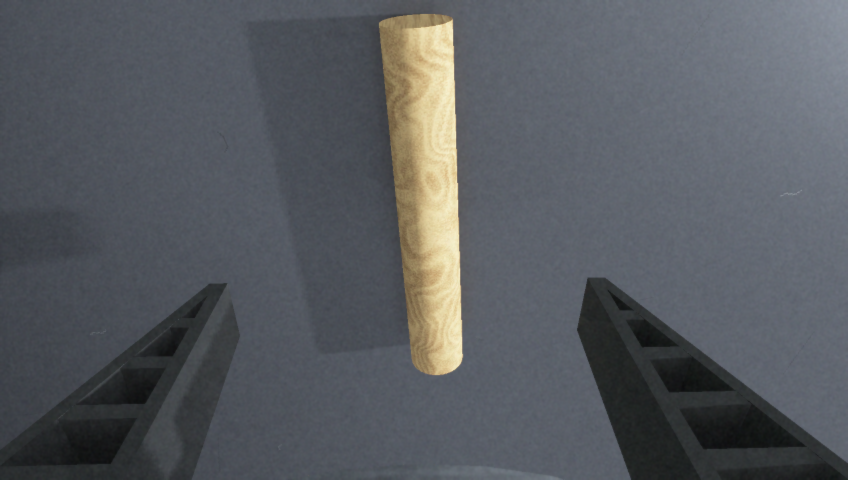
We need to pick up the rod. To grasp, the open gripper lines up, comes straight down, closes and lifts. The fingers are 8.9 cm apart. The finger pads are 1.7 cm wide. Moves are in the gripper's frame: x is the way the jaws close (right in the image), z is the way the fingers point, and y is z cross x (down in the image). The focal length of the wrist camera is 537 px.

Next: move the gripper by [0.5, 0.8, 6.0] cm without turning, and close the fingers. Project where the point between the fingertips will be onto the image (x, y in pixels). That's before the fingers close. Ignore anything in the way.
[421, 217]

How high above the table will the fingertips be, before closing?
0.7 cm

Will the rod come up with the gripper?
Yes.
